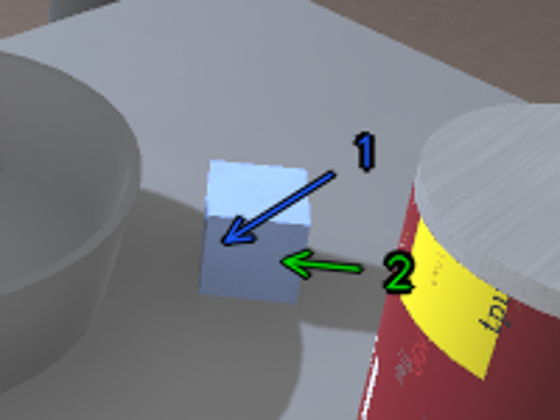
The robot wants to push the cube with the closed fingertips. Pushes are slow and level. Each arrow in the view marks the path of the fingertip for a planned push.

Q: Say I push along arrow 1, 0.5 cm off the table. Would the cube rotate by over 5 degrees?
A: Yes

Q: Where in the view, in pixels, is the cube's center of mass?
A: (252, 231)

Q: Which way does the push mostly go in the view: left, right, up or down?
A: left

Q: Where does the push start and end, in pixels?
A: From (331, 174) to (227, 240)
